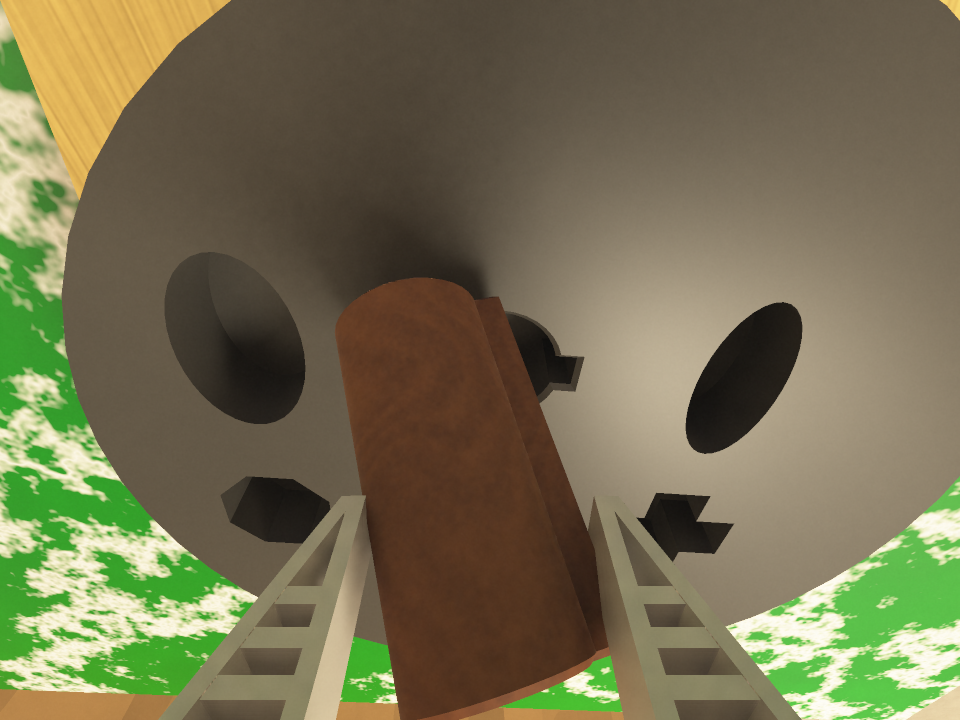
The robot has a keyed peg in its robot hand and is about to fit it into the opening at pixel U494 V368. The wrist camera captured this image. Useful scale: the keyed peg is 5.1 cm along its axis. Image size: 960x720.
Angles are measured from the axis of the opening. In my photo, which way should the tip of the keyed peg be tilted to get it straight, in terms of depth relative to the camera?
Away from the camera

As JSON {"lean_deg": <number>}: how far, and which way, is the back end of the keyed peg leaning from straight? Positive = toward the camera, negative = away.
{"lean_deg": -23}

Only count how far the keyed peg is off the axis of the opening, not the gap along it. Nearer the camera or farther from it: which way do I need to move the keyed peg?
Farther from it.

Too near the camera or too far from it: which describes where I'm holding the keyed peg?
Too near the camera.

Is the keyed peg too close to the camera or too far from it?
Too close

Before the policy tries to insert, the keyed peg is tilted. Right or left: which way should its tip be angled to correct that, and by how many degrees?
Right, 19 degrees

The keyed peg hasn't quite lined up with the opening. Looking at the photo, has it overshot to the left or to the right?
It has overshot to the left.

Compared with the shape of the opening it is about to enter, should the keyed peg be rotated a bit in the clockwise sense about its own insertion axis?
Yes
